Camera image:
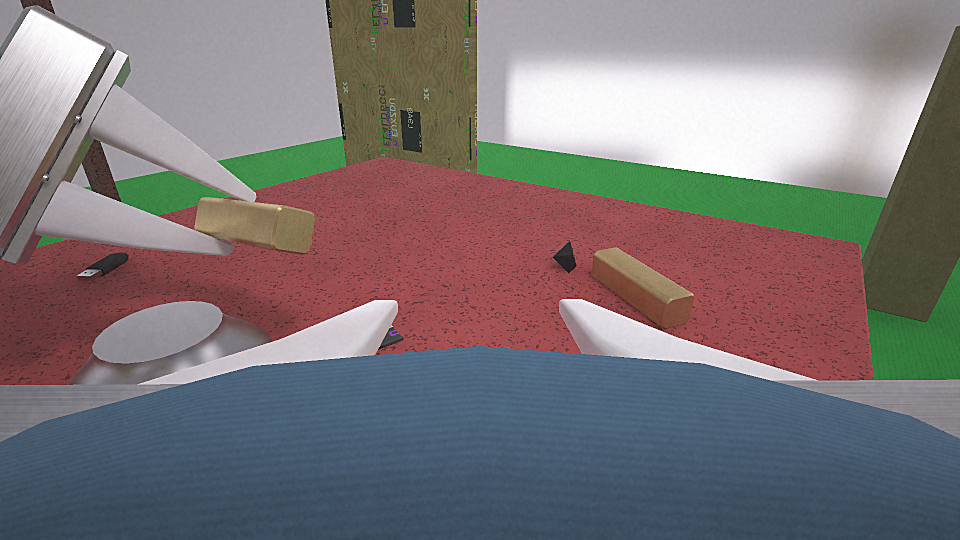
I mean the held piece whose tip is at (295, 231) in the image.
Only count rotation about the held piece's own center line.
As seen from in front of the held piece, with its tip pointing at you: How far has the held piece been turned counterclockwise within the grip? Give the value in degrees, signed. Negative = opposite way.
14
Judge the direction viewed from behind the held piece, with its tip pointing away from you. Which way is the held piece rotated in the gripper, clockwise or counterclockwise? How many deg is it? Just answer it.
Clockwise, 14 degrees
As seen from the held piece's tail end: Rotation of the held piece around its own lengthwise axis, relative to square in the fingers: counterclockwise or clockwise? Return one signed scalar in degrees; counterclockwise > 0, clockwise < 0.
-14
